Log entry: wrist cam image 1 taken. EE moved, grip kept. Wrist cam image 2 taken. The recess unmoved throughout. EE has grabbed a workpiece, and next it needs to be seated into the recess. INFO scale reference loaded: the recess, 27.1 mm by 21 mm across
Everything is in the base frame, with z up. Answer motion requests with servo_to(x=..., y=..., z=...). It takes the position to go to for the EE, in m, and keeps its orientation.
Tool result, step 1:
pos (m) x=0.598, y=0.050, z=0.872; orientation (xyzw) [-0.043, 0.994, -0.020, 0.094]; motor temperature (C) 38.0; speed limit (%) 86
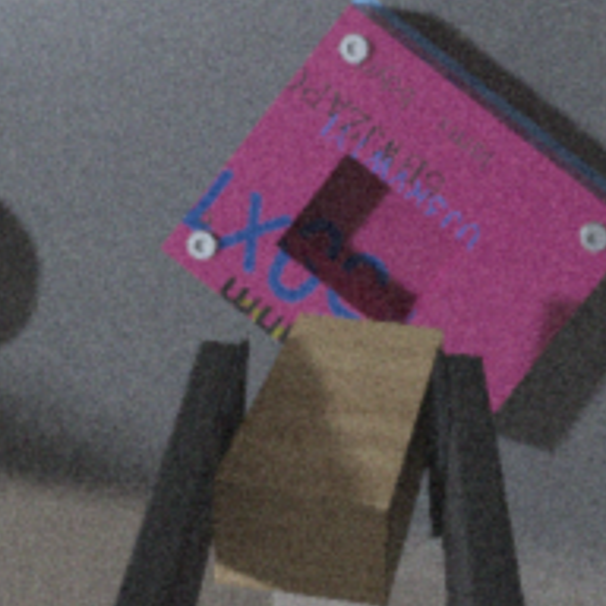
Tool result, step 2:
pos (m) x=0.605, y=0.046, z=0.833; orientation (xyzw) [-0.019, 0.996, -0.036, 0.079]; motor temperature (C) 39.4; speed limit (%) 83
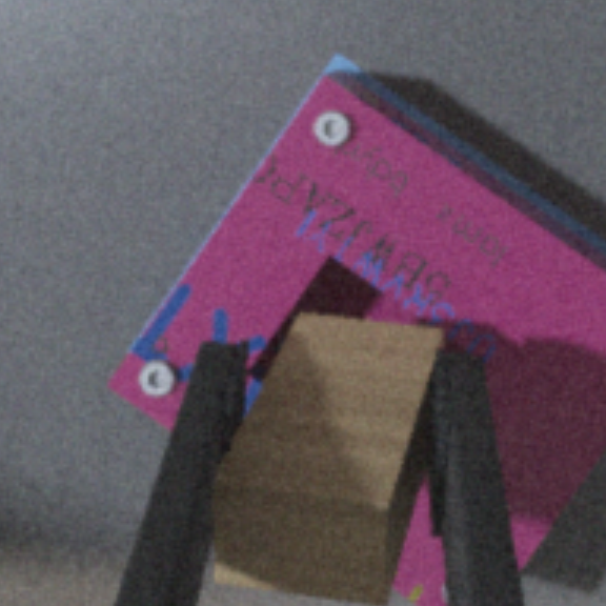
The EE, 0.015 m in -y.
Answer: servo_to(x=0.605, y=0.031, z=0.833)
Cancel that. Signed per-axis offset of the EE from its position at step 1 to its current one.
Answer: x=0.007, y=-0.004, z=-0.039
